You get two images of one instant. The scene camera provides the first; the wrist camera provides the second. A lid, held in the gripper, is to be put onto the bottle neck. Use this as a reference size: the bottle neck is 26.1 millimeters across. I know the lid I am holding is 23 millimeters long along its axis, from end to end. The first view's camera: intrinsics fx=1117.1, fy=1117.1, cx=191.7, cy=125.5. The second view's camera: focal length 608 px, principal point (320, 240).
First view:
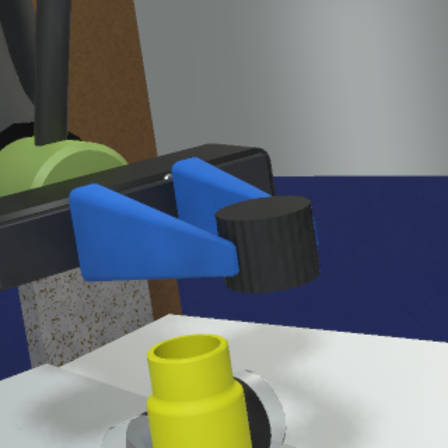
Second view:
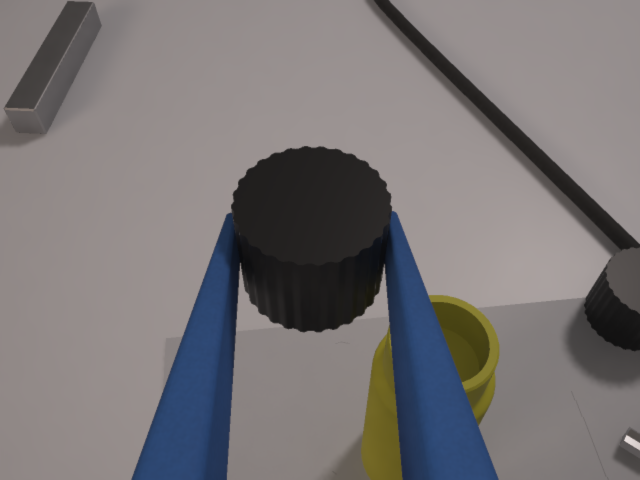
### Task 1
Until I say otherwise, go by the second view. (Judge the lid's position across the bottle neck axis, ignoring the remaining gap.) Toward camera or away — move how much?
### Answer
3.5 mm toward the camera.
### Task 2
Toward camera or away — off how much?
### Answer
3.5 mm away from the camera.
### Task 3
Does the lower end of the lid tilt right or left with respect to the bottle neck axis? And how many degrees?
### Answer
left, 1°
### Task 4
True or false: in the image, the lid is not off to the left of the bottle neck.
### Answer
False
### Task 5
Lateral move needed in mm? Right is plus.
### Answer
31.2 mm
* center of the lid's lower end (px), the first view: (272, 277)
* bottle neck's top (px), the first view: (187, 347)
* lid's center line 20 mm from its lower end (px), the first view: (264, 217)
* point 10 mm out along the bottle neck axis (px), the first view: (182, 316)
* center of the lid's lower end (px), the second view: (312, 271)
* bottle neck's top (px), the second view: (443, 341)
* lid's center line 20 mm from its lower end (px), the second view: (311, 212)
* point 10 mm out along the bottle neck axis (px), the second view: (450, 319)
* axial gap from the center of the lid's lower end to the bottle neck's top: 15.8 mm
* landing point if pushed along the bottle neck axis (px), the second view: (313, 309)
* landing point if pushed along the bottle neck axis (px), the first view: (279, 325)
